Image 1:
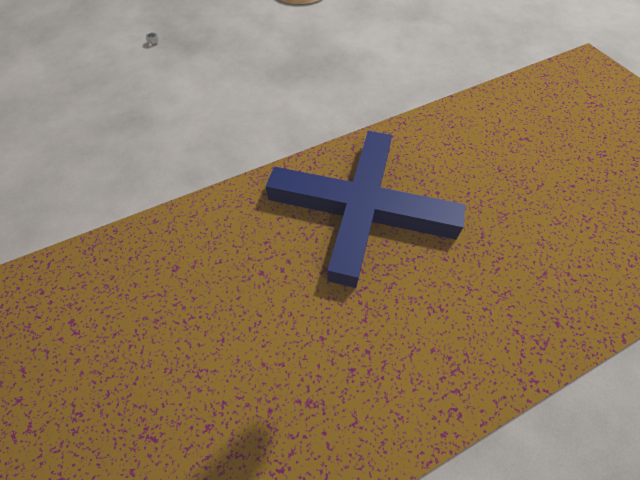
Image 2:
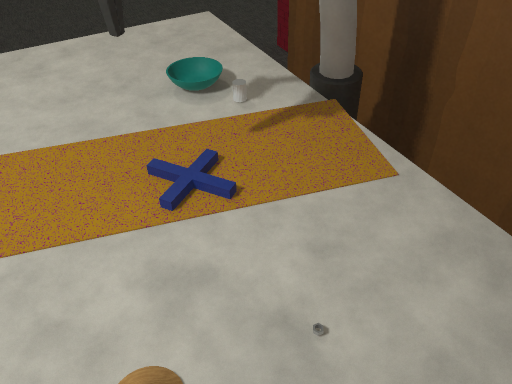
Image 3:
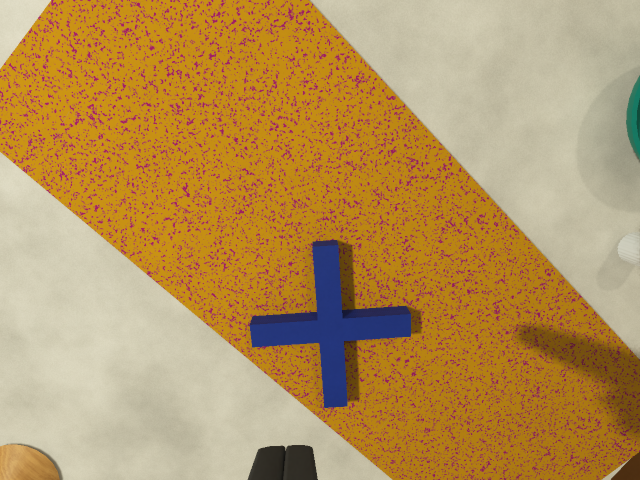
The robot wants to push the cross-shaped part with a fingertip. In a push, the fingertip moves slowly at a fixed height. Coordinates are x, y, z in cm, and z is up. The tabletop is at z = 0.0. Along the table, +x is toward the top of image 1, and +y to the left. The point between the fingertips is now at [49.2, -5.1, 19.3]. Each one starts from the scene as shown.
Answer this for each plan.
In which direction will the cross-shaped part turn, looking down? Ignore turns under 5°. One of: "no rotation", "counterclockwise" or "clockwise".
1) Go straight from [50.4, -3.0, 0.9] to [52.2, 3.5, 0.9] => counterclockwise
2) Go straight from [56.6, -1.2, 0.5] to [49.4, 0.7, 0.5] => no rotation
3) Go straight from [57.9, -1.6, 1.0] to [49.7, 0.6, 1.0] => no rotation
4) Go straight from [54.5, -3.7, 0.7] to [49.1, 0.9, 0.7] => no rotation
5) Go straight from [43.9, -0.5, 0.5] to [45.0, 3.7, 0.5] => clockwise
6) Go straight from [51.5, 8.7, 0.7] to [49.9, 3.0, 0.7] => no rotation
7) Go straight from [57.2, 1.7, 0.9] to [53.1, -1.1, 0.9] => clockwise
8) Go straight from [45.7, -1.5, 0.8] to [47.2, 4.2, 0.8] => clockwise
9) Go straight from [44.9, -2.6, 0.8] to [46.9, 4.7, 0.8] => clockwise
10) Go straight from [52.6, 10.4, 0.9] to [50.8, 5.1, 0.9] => no rotation
